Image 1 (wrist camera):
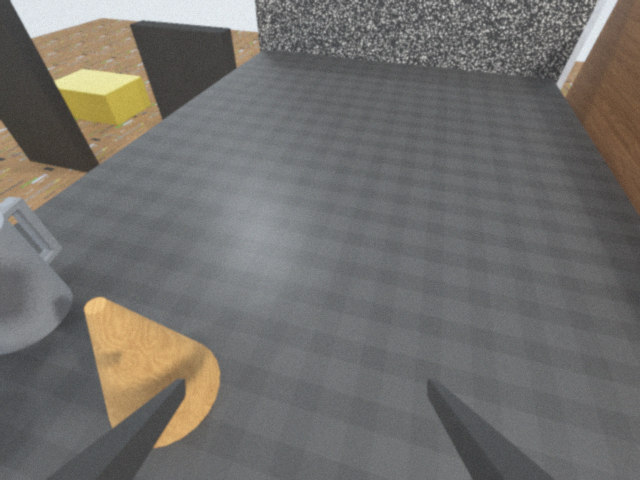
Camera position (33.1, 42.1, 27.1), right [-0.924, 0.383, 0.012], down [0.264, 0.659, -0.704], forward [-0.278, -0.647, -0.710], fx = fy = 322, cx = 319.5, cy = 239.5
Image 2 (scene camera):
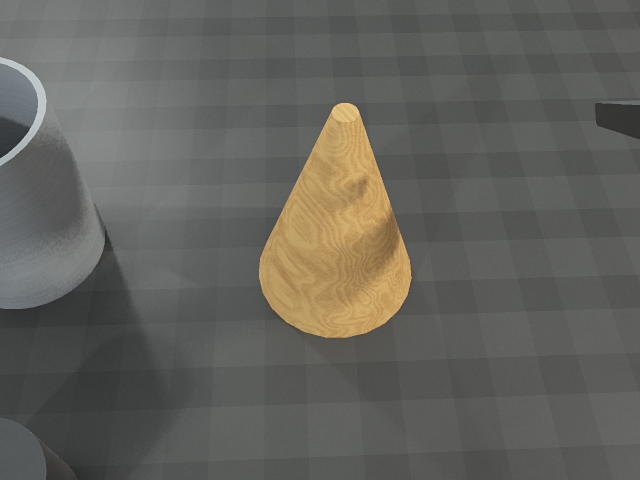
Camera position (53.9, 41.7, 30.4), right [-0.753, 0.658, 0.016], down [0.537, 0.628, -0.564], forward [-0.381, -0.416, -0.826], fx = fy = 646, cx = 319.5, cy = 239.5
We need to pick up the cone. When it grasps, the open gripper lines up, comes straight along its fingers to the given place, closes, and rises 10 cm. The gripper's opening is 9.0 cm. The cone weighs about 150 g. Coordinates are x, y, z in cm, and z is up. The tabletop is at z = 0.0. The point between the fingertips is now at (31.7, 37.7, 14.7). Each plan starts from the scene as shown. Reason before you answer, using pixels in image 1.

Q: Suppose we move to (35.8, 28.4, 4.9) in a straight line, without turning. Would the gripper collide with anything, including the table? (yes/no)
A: Path of the gripper's tip: (307, 386) to (212, 338)
Height above the table: 14.7 cm to 4.9 cm
After 10.1 cm, a finger hits the cone at (154, 351).
Answer: yes

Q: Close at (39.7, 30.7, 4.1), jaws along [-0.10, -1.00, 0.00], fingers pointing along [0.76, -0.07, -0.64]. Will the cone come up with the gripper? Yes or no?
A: Open fingertips: (164, 334) and (159, 470)
Their height above the table: 4.1 cm
Way in: a finger hits the cone at (166, 328).
Answer: No

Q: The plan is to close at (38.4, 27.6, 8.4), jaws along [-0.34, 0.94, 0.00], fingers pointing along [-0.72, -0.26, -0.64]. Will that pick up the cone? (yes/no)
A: Open fingertips: (132, 275) and (190, 365)
Their height above the table: 8.4 cm
Way in: clear.
The fingers overlap it by 4.2 cm from their tips.
Width at the pads: 2.4 cm
Once gripped, the pads press on it about 20° from head-on.
Weight: about 150 g
Center of mass: (151, 370)
The pads can hold that.
Answer: yes

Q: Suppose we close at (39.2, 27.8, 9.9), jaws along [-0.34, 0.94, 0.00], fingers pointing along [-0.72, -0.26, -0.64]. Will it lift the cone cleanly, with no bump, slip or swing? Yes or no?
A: Open fingertips: (111, 267) and (167, 362)
Their height above the table: 9.9 cm
Way in: clear.
The fingers overlap it by 2.8 cm from their tips.
Width at the pads: 1.9 cm
Once gripped, the pads press on it about 15° from head-on.
Weight: about 150 g
Center of mass: (151, 370)
The pads can hold that.
Answer: Yes

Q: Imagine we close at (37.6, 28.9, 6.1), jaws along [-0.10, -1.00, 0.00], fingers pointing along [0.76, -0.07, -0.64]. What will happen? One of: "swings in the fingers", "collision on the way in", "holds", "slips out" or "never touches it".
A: Open fingertips: (181, 293) and (182, 413)
Their height above the table: 6.1 cm
Way in: clear.
Between the pads: nothing. They close 0.5 cm short of it.
Answer: never touches it
